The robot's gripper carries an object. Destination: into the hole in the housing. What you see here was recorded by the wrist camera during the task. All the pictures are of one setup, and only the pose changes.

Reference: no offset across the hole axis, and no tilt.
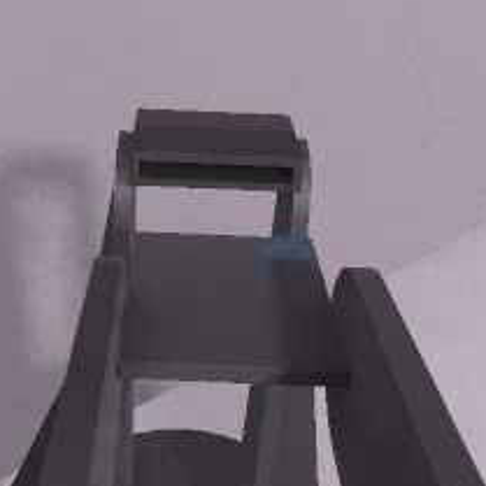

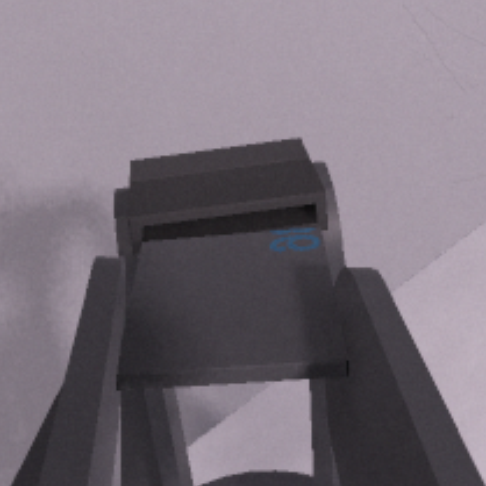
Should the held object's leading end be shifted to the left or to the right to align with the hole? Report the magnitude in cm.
0.00 cm

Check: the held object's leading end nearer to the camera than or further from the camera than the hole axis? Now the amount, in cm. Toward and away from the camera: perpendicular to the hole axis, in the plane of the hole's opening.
0.00 cm
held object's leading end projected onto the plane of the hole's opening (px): (228, 224)

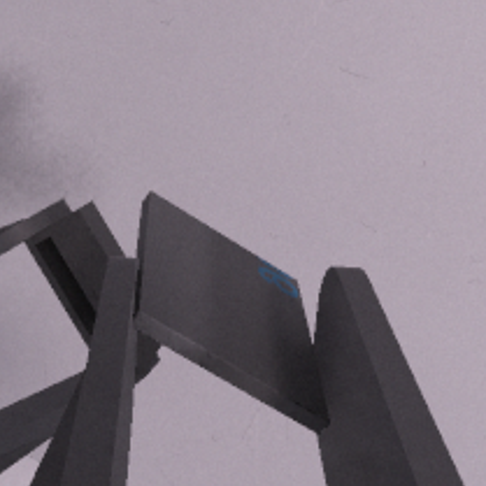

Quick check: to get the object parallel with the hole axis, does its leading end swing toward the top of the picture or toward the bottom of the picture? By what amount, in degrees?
down, 14 degrees

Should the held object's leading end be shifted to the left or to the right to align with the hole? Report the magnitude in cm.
left, 2.37 cm

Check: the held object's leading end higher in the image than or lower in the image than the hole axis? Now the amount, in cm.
higher, 1.46 cm
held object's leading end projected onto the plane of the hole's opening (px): (233, 222)

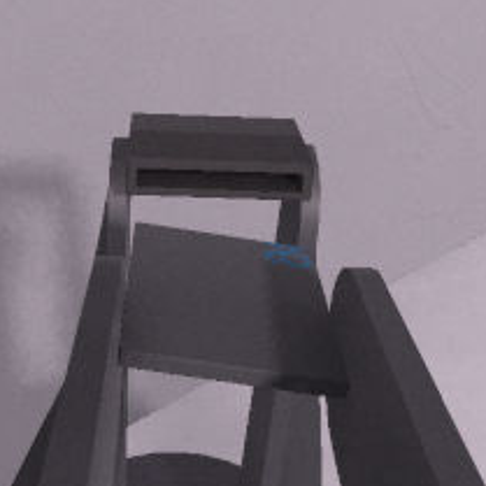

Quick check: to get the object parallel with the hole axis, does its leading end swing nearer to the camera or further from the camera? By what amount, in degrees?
further, 1 degree

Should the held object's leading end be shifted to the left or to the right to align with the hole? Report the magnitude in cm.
right, 0.09 cm

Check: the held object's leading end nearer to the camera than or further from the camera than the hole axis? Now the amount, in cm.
further, 0.31 cm
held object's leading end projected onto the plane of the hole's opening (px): (216, 200)

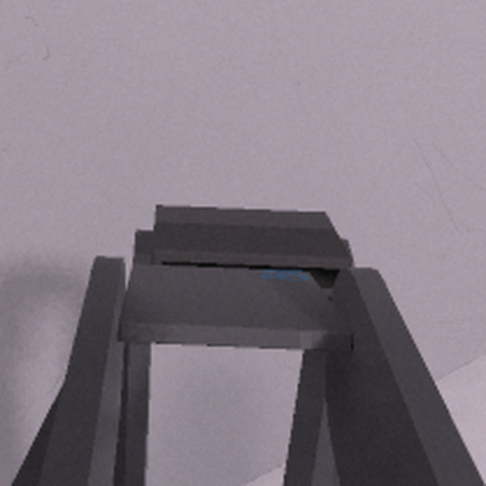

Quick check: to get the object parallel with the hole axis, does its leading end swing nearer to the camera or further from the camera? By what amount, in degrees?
nearer, 8 degrees

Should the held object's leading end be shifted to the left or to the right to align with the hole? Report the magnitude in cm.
right, 0.41 cm

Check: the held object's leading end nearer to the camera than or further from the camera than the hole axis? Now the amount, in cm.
nearer, 0.17 cm
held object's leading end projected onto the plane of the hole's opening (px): (219, 268)

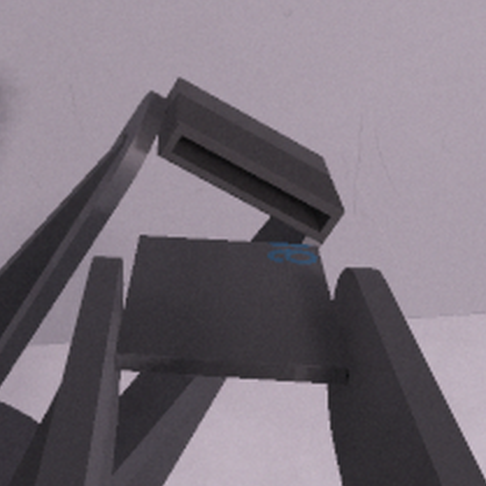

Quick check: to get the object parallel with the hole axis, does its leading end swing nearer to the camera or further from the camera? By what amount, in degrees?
nearer, 3 degrees

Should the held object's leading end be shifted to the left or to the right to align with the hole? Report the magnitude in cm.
right, 0.45 cm

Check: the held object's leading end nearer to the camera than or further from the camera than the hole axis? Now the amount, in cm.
further, 0.47 cm
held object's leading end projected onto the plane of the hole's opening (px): (225, 219)

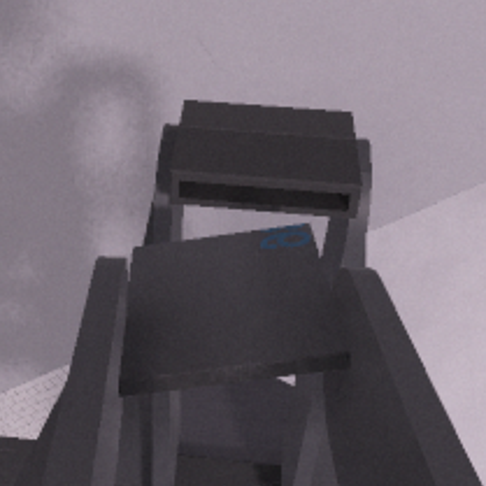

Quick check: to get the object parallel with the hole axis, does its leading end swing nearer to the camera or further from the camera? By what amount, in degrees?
nearer, 10 degrees

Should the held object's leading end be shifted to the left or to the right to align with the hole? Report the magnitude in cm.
right, 0.54 cm

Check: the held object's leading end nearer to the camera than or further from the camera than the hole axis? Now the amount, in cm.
nearer, 0.04 cm
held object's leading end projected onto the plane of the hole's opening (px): (226, 191)

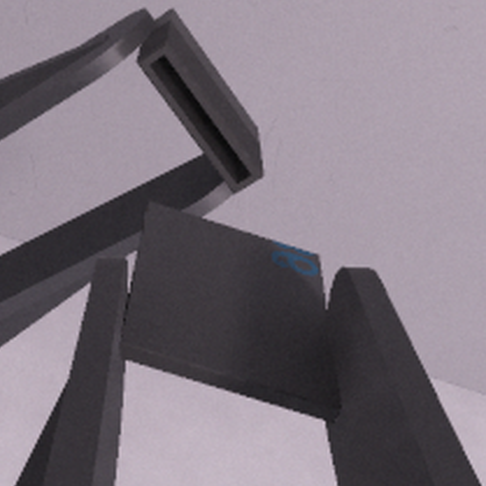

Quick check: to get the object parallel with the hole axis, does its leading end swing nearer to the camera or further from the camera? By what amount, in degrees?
further, 2 degrees

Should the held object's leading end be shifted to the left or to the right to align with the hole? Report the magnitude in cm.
left, 0.44 cm

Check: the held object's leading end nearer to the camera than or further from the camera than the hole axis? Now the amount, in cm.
further, 0.55 cm
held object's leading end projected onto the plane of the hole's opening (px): (228, 152)
